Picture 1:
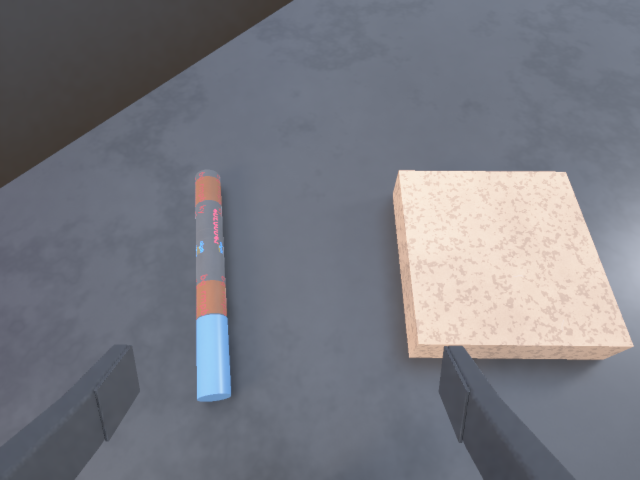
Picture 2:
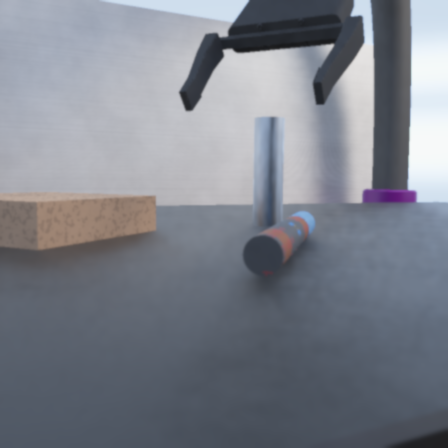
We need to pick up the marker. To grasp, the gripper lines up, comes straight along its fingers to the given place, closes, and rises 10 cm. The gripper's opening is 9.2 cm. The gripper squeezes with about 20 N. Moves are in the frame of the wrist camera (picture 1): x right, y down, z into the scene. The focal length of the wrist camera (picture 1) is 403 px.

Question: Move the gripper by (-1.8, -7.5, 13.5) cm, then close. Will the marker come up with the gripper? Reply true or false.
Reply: false
